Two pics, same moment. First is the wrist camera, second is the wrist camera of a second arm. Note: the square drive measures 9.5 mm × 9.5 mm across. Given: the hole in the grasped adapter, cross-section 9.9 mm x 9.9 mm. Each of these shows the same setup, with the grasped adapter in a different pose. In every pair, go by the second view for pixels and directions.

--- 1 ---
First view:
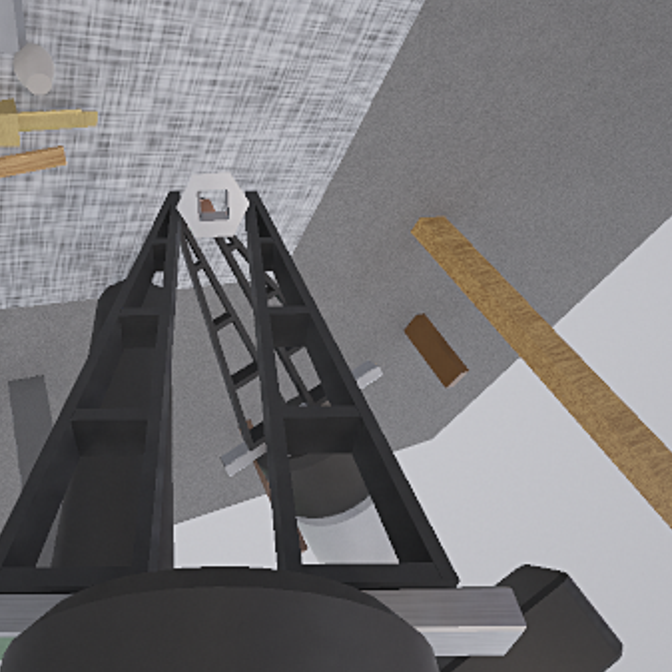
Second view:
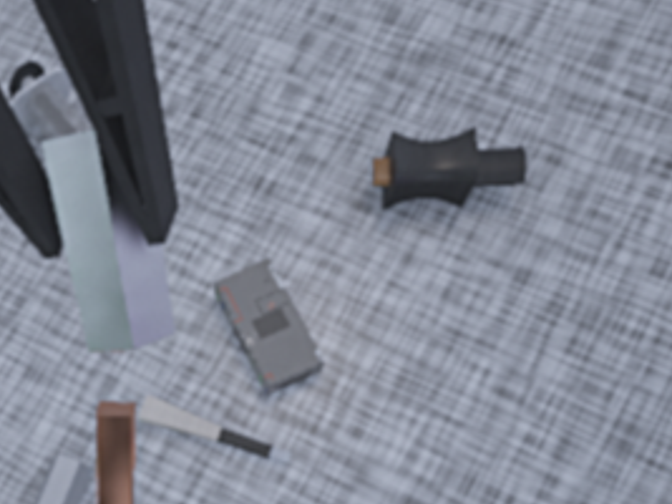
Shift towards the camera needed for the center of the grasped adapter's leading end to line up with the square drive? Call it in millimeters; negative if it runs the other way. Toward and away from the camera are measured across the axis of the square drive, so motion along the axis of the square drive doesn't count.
3.8
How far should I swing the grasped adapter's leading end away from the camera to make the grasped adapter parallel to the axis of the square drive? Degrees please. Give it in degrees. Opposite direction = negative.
1
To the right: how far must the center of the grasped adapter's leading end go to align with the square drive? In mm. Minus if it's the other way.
-3.1

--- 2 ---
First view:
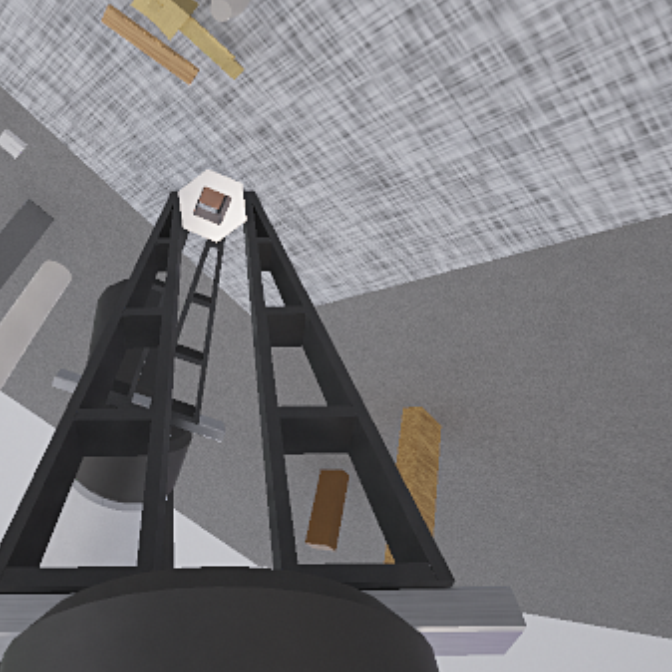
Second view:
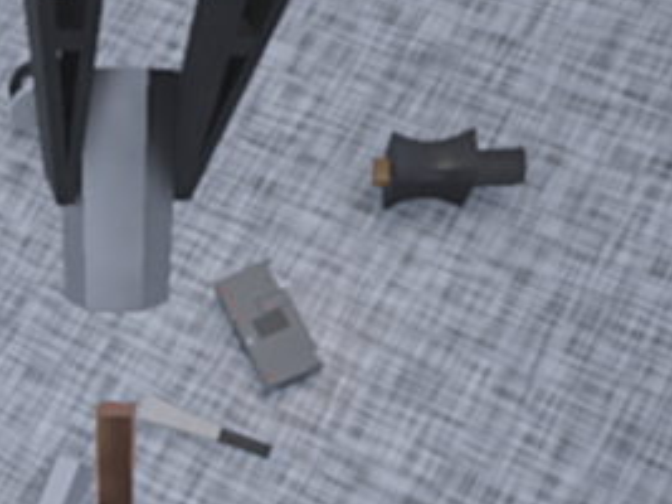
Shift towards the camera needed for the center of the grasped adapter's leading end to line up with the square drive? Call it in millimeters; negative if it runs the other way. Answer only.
-0.1
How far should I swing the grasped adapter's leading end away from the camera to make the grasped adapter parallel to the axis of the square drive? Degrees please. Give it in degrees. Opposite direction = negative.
0
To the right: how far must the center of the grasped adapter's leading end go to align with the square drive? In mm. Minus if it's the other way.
-0.1

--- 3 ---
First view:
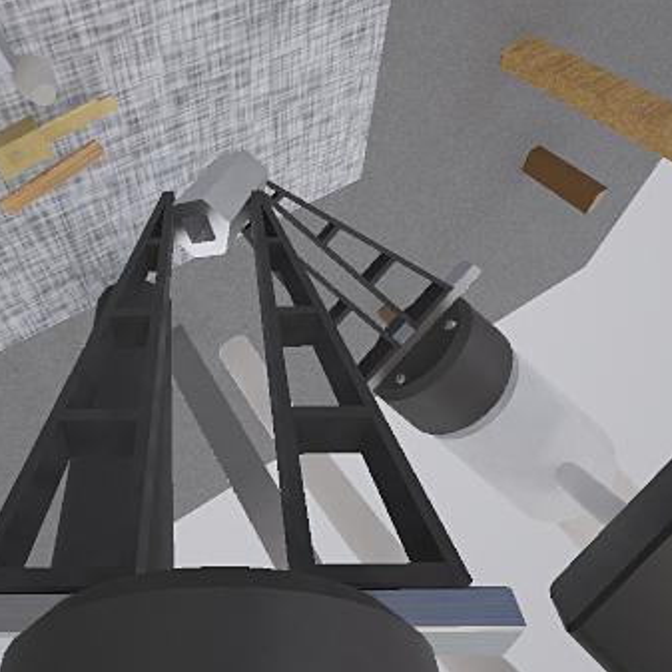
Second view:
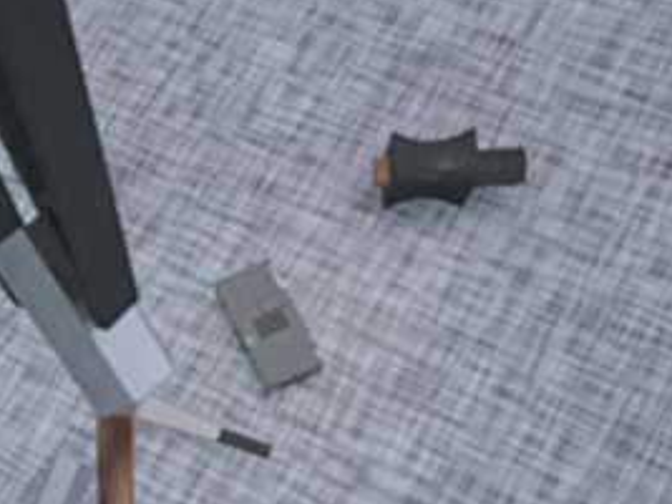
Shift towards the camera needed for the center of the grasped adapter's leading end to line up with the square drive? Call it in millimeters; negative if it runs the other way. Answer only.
-1.5
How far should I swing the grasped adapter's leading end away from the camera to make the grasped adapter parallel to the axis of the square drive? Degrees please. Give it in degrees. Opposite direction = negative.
3
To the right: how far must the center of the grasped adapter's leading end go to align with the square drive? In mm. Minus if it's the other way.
-4.7
